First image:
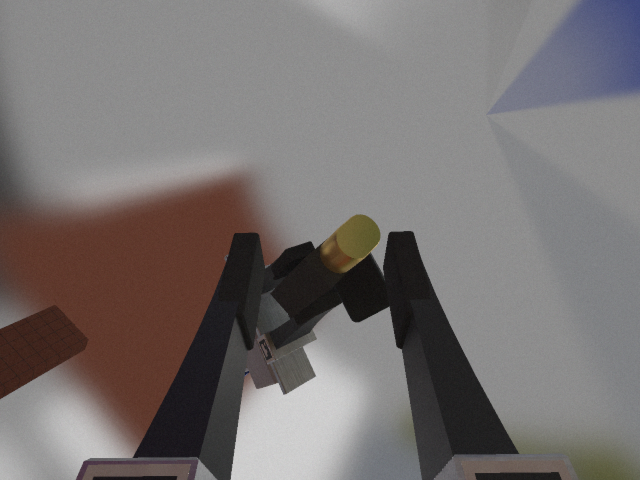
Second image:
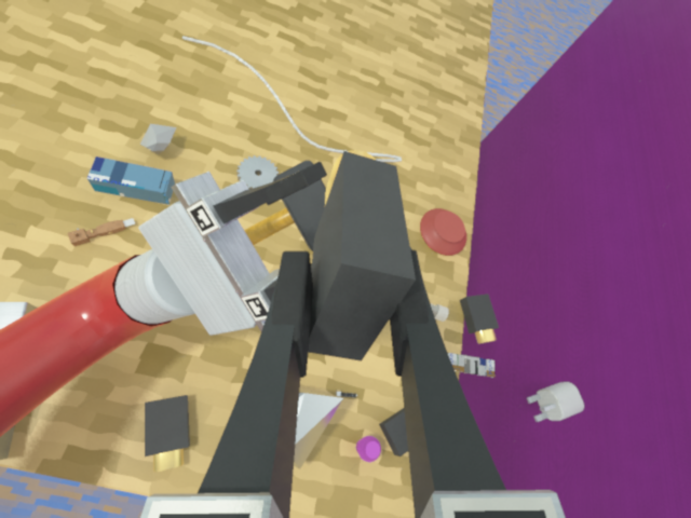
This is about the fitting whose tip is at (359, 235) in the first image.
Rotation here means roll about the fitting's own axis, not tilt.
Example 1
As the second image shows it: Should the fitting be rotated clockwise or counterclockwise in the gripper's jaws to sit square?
counterclockwise
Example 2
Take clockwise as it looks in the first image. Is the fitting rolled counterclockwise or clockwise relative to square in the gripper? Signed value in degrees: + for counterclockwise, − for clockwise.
18
